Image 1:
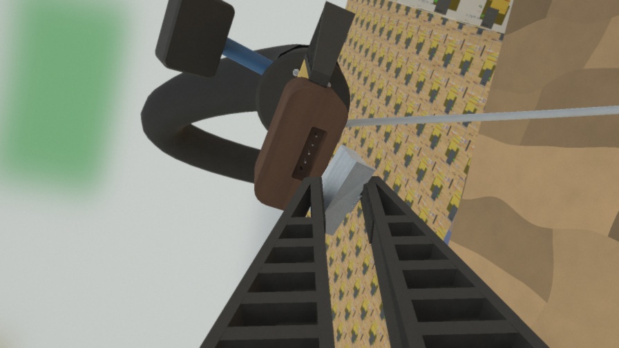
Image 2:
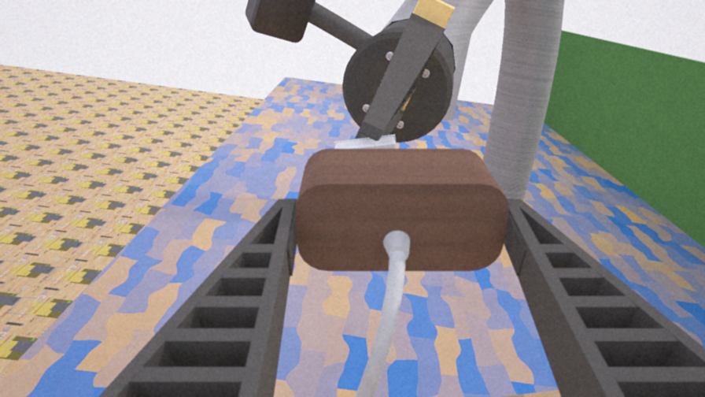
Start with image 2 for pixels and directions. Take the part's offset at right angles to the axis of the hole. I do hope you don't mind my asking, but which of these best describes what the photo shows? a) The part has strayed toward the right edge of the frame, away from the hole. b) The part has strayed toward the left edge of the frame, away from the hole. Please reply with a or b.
b

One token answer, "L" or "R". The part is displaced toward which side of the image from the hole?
L

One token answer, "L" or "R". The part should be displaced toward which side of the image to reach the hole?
R

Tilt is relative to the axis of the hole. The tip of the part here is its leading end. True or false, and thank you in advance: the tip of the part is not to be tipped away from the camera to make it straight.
False
